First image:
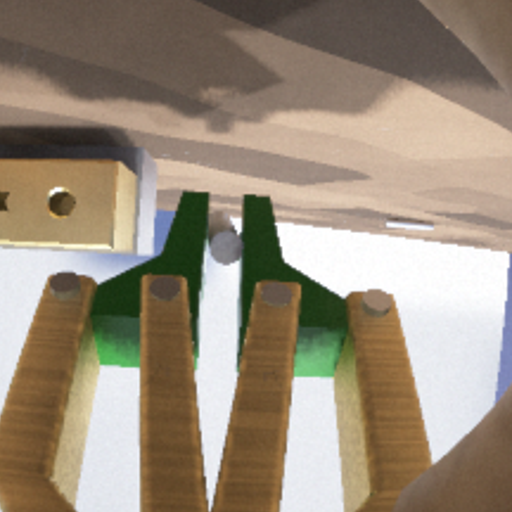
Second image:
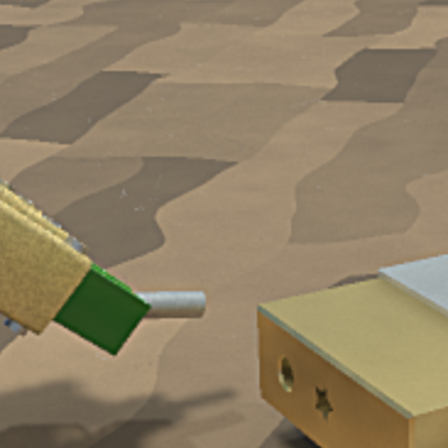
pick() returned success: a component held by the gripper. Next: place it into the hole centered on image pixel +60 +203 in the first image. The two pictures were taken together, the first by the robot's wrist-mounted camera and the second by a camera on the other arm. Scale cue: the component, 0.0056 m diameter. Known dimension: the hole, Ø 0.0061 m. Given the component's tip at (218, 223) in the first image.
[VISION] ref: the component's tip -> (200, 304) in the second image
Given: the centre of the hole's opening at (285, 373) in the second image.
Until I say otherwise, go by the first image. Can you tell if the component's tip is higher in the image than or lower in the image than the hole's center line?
Lower

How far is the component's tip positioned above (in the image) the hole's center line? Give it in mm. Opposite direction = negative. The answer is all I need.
-5.1

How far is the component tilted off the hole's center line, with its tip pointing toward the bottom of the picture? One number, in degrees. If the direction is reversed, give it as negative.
-9.9

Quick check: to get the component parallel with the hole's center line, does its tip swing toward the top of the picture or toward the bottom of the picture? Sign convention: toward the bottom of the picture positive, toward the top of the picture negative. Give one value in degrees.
9.9

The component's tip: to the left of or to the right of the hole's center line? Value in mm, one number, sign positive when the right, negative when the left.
36.5

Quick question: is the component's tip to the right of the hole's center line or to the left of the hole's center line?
Right

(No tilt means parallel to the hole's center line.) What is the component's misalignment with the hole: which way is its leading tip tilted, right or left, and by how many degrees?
Left, 2.7 degrees

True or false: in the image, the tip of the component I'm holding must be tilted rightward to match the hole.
True

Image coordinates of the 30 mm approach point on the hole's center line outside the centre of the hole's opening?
(15, 190)

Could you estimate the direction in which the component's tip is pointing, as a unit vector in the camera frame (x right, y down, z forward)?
[-0.09, -0.22, 0.97]

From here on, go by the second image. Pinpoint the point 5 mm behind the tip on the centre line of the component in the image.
(178, 304)

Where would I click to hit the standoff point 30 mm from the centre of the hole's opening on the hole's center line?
(136, 410)

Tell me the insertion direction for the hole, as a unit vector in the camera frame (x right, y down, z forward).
[0.82, -0.13, 0.56]

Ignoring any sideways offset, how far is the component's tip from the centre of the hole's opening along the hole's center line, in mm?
2.0 mm

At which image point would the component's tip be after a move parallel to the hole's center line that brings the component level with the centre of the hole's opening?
(209, 302)

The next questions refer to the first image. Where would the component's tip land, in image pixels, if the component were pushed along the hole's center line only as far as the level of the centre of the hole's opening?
(218, 223)
